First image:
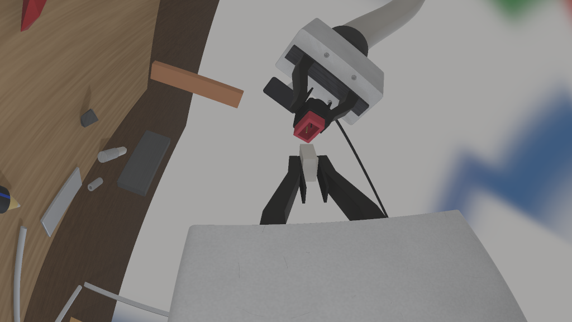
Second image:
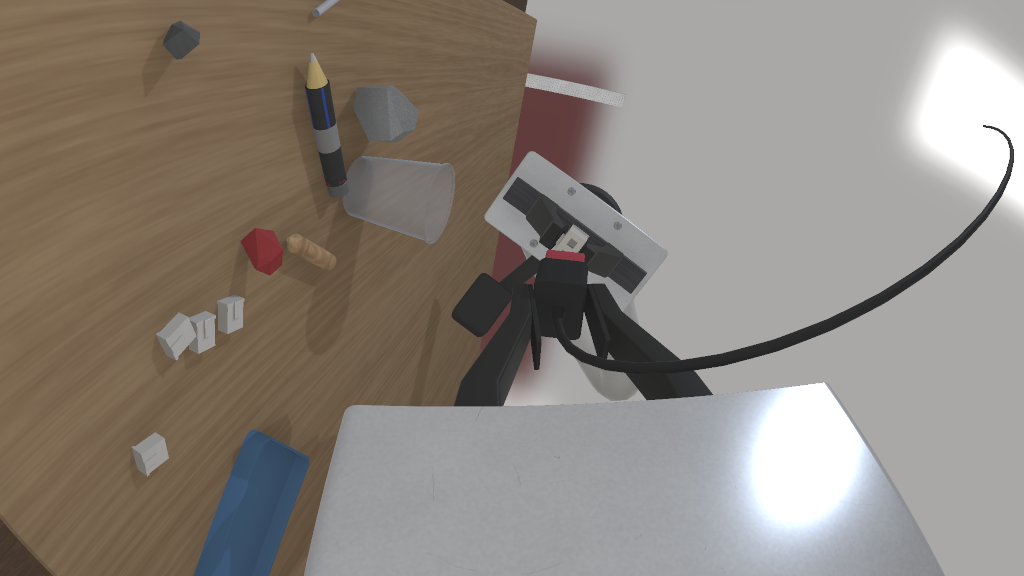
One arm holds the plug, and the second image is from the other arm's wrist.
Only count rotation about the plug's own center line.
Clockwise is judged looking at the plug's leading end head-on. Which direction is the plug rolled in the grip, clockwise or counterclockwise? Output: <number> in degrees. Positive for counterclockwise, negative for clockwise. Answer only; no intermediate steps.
0

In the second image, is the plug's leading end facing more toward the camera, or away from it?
toward
